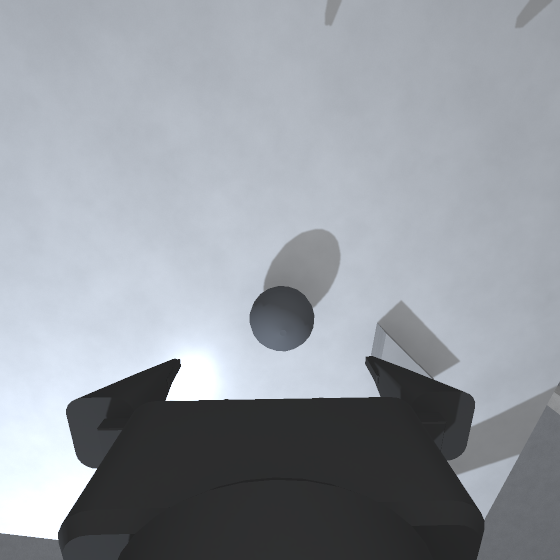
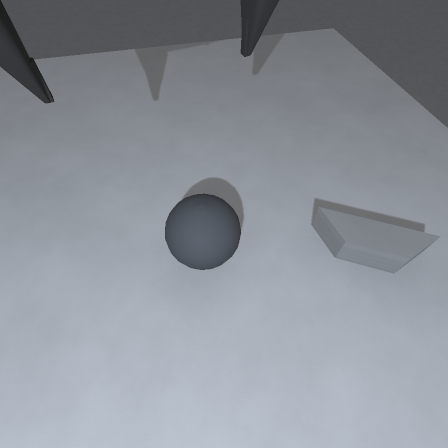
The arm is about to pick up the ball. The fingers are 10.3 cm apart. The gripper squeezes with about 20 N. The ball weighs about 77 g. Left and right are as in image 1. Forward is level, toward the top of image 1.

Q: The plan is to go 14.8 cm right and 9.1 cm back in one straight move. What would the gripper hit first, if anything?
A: Nothing
